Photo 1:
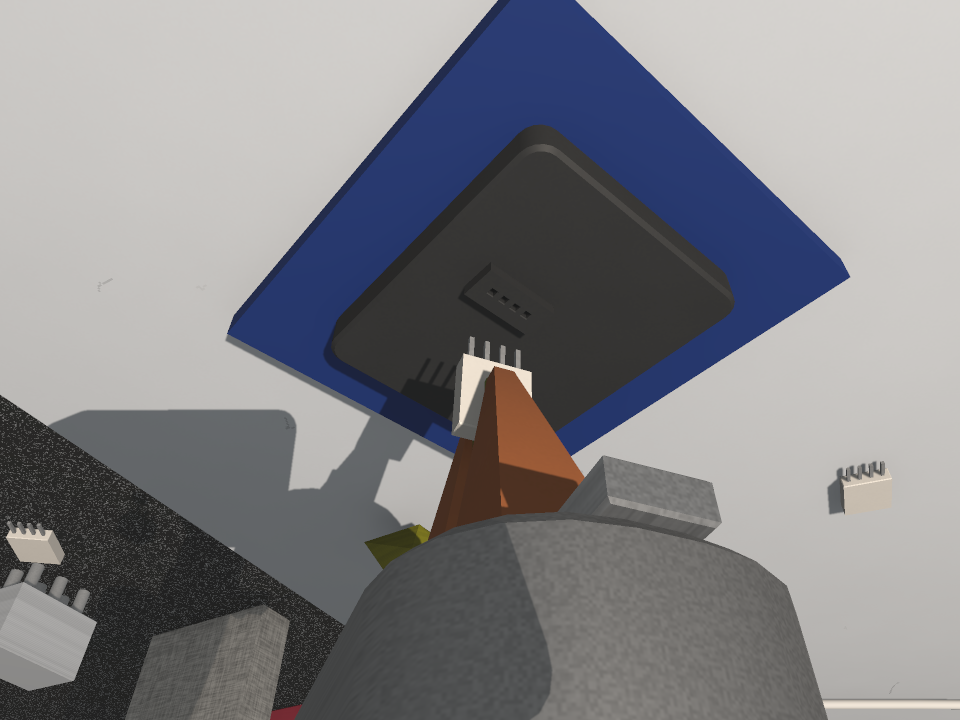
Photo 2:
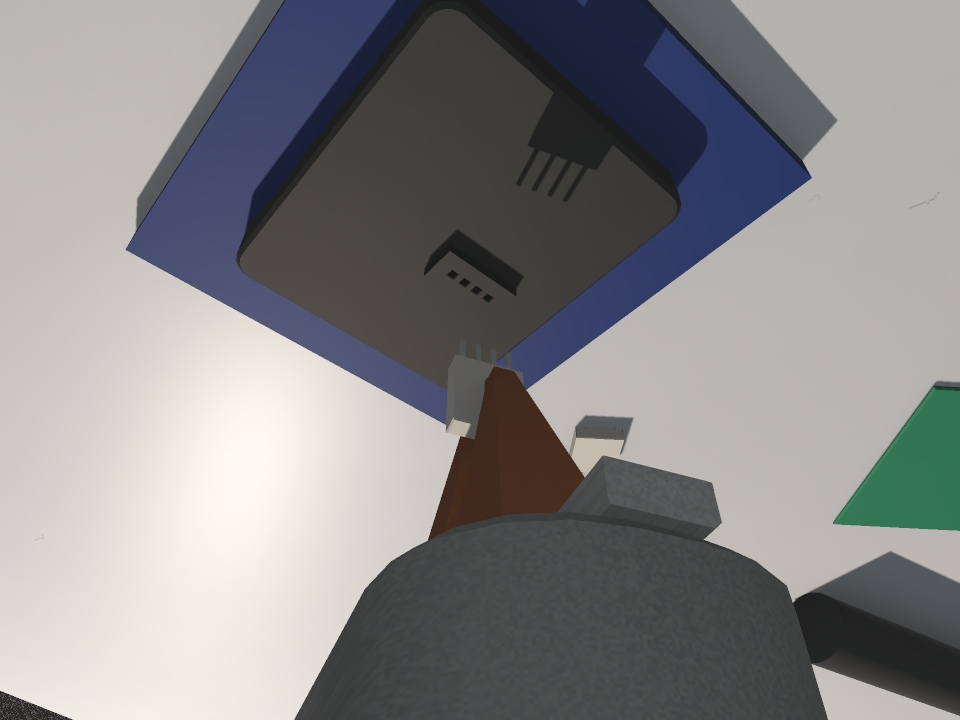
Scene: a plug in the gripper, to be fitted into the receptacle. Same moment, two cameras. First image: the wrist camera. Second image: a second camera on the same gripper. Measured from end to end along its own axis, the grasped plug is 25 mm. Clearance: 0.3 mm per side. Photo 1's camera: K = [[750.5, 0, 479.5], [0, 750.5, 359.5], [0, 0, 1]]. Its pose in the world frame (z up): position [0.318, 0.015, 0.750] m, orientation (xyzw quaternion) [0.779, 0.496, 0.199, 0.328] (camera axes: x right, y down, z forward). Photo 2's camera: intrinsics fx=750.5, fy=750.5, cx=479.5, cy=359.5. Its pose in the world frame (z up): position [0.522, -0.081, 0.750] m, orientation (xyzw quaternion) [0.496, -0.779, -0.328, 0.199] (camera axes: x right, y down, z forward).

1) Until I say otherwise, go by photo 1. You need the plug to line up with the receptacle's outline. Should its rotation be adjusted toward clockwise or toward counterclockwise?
It should be adjusted toward clockwise.
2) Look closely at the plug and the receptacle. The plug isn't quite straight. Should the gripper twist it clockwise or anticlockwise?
clockwise
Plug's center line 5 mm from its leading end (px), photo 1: (494, 362)
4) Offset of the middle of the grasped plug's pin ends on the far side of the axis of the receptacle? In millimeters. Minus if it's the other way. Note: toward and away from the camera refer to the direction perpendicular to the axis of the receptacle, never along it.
-3
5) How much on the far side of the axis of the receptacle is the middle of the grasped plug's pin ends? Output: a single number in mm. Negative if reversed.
-3
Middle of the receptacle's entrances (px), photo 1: (509, 304)
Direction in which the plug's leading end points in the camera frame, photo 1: [0.03, -0.74, 0.67]
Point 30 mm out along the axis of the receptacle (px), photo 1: (511, 400)
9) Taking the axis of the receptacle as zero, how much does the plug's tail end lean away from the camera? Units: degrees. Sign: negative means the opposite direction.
2.3
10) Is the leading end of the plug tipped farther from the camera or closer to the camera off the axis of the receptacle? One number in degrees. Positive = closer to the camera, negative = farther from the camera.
2.3
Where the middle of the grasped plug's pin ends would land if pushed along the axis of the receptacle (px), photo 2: (486, 297)
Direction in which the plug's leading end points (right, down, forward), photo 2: [0.00, -0.68, 0.73]
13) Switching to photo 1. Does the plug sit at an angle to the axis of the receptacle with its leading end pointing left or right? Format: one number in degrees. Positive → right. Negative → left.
1.1
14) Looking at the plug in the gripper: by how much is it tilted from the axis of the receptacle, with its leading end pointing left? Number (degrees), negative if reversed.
-1.1
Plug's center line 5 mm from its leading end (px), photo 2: (485, 364)
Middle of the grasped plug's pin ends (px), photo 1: (494, 345)
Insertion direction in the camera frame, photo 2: [0.01, -0.71, 0.70]
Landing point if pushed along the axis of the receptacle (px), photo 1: (494, 293)
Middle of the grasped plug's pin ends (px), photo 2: (485, 348)
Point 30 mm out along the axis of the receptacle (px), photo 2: (467, 382)
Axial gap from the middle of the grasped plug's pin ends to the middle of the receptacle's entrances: 17 mm
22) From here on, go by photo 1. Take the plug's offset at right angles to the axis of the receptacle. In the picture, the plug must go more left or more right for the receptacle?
More right
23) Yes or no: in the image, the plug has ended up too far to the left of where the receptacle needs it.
Yes
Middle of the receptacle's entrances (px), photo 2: (470, 286)
